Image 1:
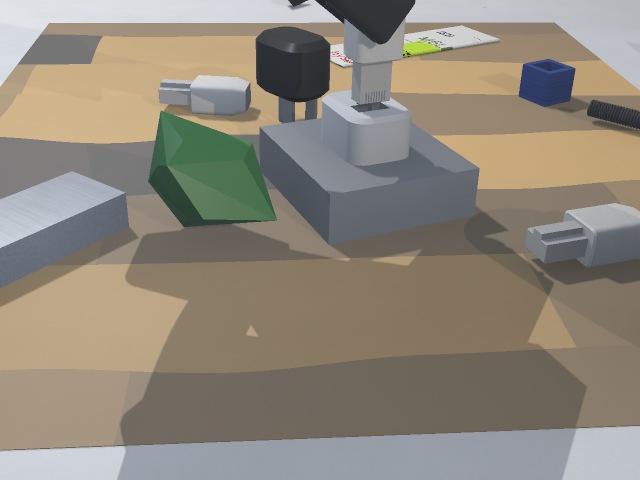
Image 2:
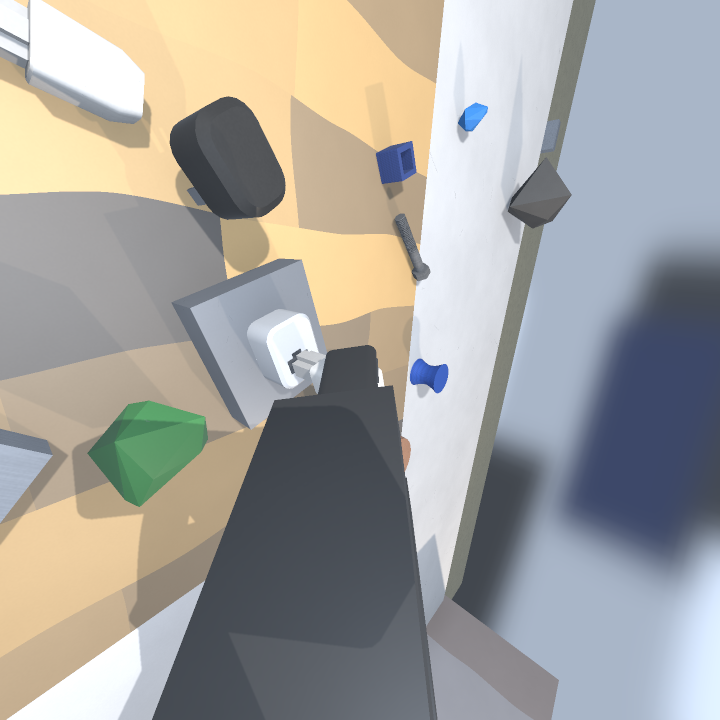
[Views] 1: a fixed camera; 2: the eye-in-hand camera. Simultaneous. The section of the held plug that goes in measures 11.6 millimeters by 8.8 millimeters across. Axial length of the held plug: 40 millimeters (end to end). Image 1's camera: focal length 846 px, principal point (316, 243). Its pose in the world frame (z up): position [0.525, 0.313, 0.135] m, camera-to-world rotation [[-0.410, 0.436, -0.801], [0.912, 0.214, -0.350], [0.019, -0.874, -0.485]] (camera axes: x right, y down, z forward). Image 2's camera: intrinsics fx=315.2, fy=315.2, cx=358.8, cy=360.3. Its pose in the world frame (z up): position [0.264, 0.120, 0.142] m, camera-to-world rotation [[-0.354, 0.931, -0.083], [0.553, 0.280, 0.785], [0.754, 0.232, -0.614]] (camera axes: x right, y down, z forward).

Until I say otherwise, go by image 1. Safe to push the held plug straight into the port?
Yes. It's lined up and straight, so push it straight in.
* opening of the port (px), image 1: (369, 107)
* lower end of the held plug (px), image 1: (370, 99)
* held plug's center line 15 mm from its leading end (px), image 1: (372, 57)
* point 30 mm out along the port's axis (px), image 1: (374, 20)
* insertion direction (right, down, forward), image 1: [-0.02, 0.87, 0.49]
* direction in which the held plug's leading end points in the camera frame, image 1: [-0.02, 0.87, 0.48]
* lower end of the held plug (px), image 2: (303, 362)
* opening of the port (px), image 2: (299, 361)
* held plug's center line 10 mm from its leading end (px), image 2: (318, 368)
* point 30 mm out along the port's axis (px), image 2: (348, 379)
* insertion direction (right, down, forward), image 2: [-0.75, -0.23, 0.61]
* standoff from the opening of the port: 2.6 mm
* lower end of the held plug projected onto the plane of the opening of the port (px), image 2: (299, 361)
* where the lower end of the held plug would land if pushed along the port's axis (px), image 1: (370, 107)
